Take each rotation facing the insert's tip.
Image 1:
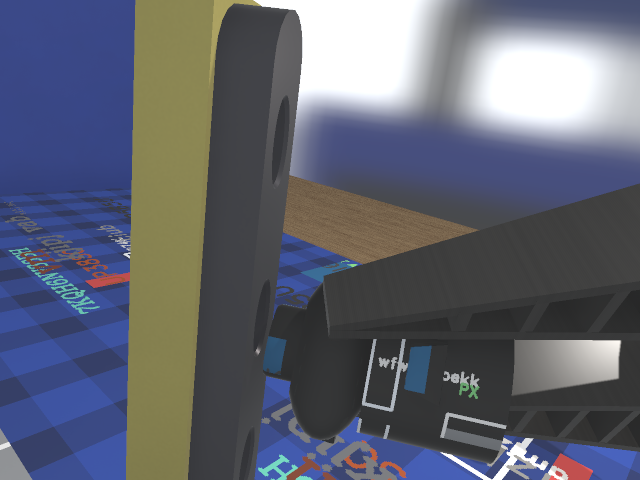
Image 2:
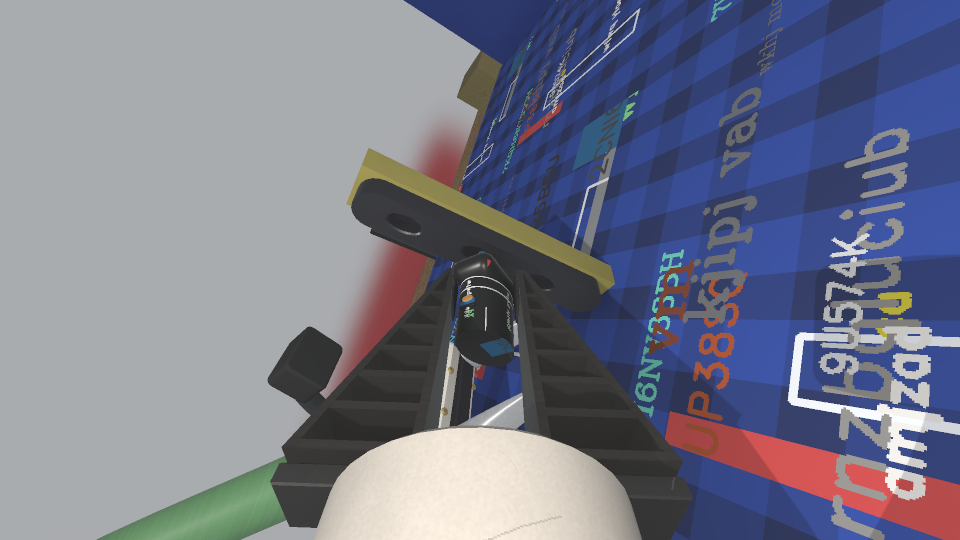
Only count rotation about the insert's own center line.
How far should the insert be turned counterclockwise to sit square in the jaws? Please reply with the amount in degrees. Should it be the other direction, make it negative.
31

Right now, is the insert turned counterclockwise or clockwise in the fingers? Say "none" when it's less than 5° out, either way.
Clockwise

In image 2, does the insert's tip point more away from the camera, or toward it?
Away
